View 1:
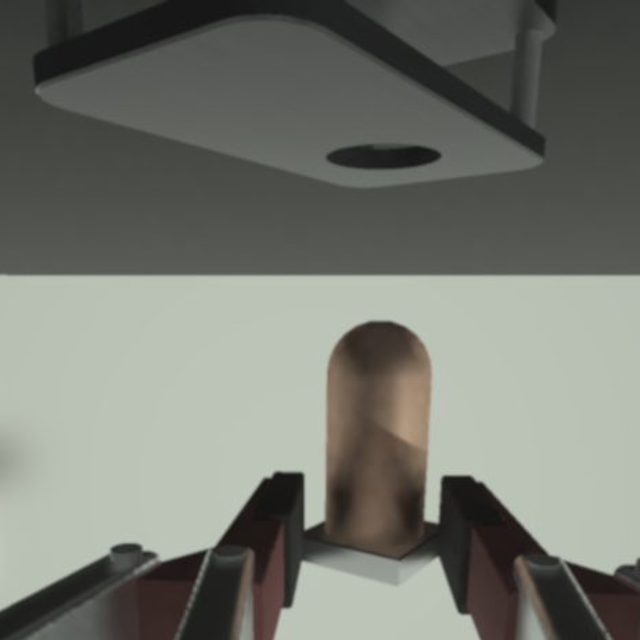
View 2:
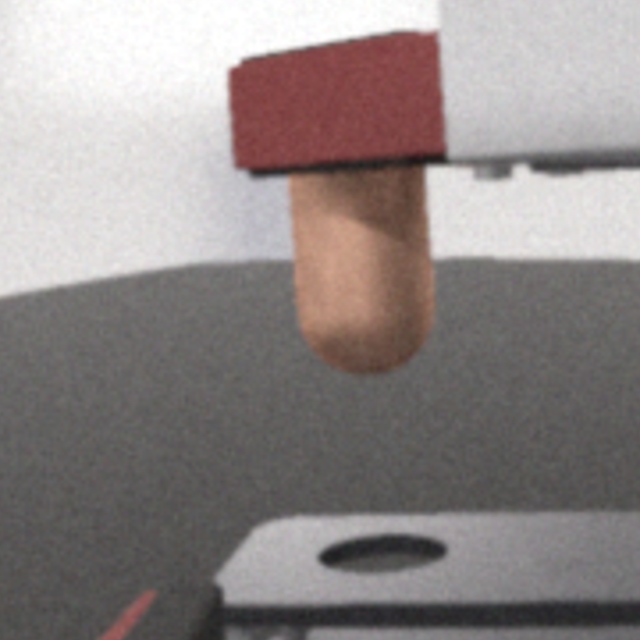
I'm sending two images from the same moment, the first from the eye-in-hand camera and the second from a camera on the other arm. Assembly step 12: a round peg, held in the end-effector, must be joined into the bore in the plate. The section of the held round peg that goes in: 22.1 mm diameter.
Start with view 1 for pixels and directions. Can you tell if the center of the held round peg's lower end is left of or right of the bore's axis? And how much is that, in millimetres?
0.6 mm right

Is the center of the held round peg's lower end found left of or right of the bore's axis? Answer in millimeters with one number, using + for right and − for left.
+0.6

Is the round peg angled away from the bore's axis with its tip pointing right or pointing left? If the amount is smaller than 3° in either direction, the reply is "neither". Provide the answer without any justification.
neither

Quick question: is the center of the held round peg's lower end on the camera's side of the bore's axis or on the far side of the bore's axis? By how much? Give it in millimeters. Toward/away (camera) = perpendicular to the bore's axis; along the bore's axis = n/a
0.7 mm to the camera's side
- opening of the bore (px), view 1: [383, 157]
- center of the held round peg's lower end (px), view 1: [380, 320]
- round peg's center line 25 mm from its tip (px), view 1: [376, 439]
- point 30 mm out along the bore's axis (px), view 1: [378, 316]
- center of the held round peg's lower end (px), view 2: [371, 373]
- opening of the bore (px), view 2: [382, 552]
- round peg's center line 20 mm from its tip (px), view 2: [362, 252]
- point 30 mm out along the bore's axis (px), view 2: [370, 378]
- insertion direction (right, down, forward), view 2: [0.08, 0.94, 0.33]
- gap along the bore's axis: 31.0 mm
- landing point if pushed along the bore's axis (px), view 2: [383, 554]
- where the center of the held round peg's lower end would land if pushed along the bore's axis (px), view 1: [386, 156]

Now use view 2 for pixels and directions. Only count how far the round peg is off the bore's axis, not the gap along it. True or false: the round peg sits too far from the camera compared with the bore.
False
